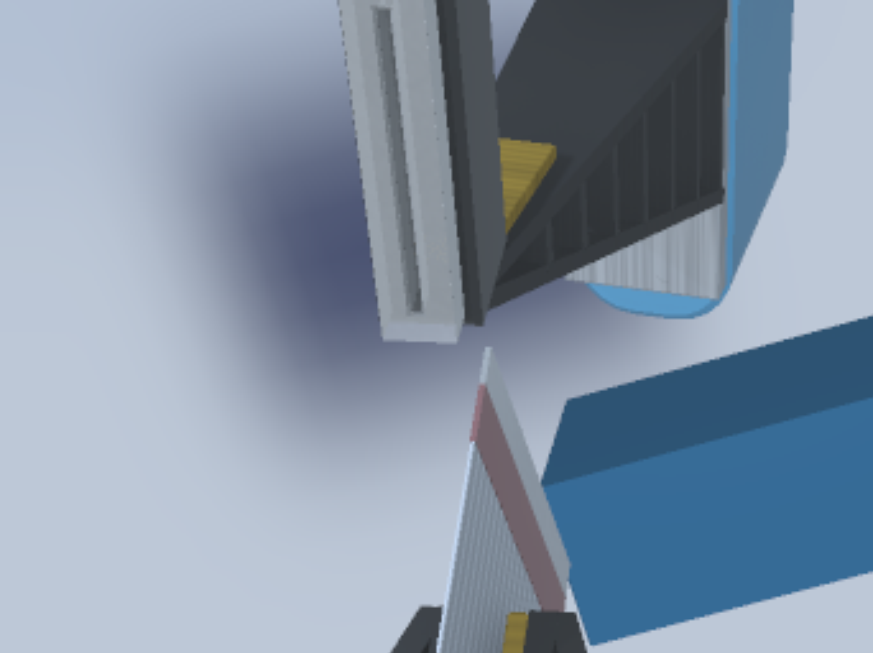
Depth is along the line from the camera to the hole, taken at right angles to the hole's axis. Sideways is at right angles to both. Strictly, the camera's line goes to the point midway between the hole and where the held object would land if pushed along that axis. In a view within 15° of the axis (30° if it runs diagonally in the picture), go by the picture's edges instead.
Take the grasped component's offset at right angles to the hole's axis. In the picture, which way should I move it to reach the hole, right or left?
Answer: left
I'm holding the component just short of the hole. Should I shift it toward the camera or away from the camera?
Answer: I should shift it toward the camera.
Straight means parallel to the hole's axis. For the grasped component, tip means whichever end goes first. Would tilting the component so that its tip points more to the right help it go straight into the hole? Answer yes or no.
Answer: yes
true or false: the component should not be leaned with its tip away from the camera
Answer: false
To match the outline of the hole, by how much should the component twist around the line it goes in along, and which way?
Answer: Clockwise, 10°.
